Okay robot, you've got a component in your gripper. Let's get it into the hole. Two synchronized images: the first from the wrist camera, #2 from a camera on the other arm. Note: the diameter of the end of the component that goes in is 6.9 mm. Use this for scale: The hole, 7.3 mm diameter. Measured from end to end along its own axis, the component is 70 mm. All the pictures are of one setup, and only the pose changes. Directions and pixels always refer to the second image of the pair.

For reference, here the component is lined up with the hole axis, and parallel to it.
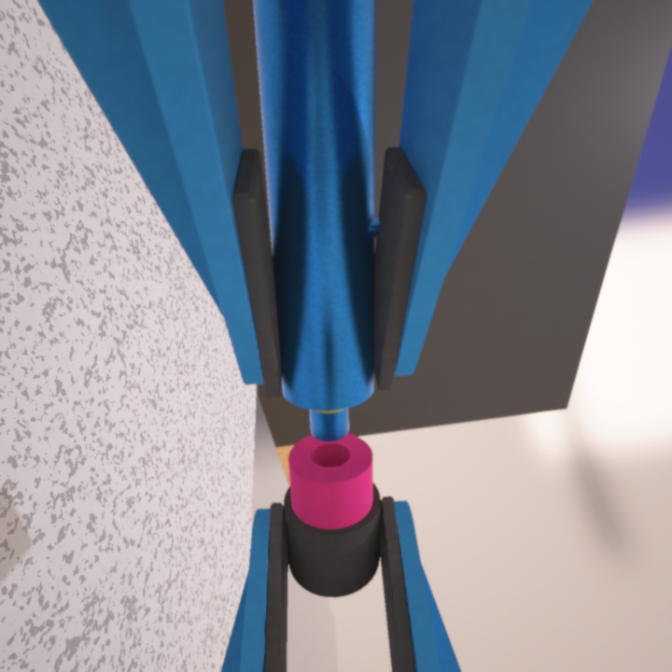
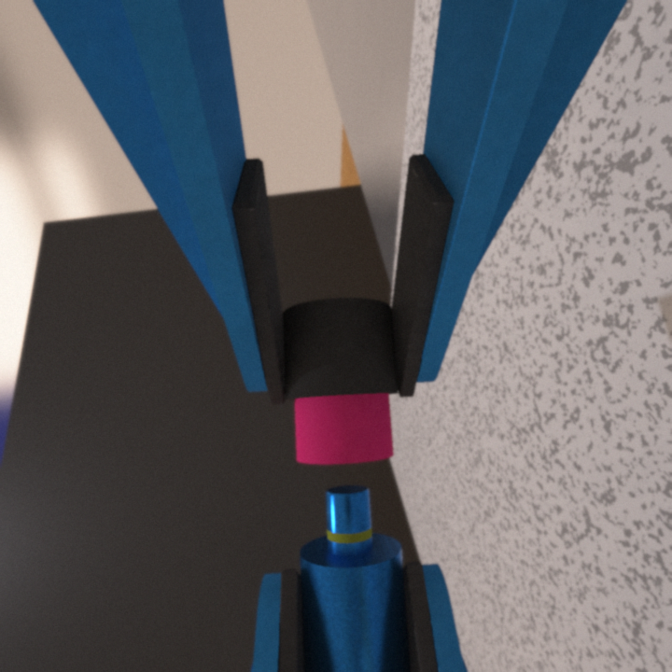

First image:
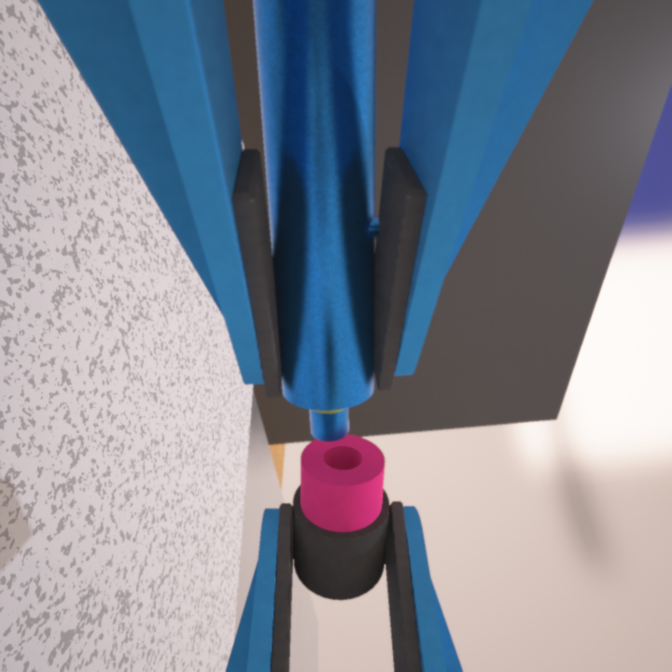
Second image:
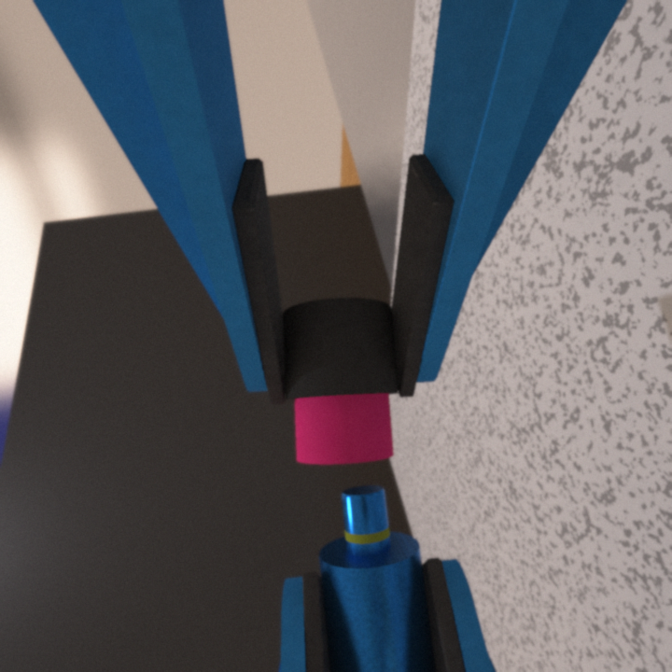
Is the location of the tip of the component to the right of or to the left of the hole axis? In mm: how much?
right, 2 mm
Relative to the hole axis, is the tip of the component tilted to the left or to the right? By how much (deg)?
left, 3°
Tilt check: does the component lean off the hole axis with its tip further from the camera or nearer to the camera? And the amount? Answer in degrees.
0°
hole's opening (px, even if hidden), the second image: (345, 456)
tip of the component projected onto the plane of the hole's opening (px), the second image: (360, 455)
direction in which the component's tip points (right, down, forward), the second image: [-0.11, -0.98, 0.17]
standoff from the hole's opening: 5 mm
